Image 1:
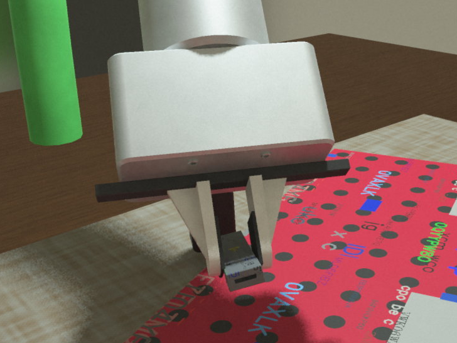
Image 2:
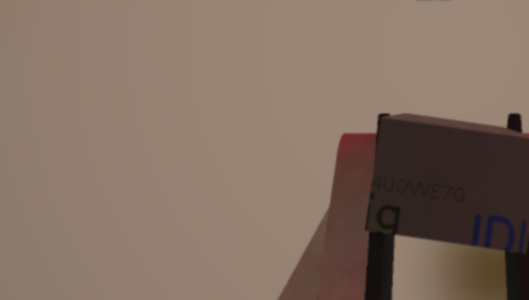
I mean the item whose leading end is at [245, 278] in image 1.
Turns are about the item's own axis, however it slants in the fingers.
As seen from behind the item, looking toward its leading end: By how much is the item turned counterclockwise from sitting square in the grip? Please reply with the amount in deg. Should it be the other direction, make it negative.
-8
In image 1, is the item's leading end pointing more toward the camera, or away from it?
toward
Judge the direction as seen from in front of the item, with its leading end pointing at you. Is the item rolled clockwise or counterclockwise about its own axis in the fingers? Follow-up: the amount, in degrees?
8° counterclockwise
